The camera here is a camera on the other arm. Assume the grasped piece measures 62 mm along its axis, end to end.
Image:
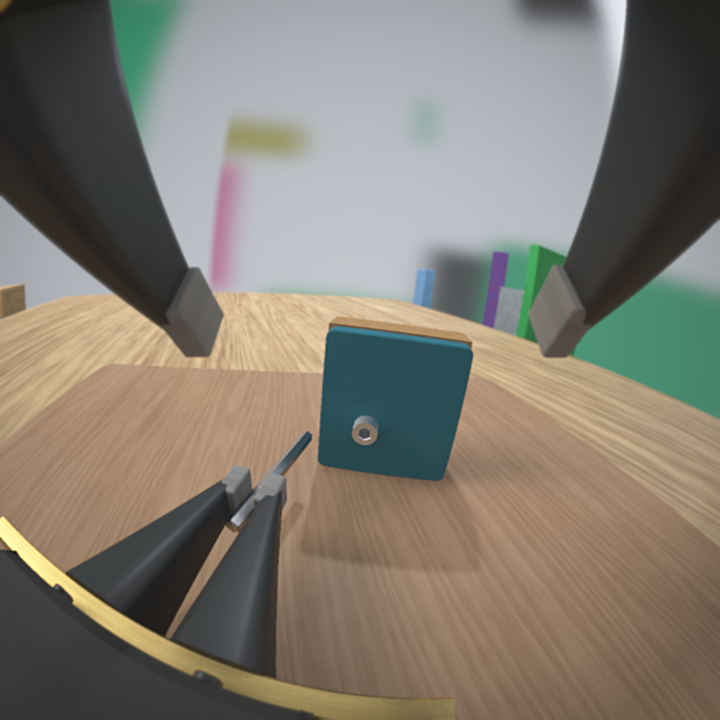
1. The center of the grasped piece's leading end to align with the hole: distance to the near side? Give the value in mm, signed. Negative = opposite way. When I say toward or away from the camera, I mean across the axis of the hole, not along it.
+8.8
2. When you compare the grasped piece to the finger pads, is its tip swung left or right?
Right
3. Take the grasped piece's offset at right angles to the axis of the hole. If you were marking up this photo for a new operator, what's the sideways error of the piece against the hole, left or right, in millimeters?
Left, 23.8 mm
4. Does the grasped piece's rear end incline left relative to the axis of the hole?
Yes
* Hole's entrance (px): (364, 434)
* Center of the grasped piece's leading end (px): (307, 435)
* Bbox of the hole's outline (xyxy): [358, 428, 370, 439]
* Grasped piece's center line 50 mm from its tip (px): (251, 503)
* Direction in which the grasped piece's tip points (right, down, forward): [0.23, -0.25, 0.94]
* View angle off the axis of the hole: 30°
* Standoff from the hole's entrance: 3.7 mm
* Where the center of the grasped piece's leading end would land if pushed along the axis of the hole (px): (309, 431)
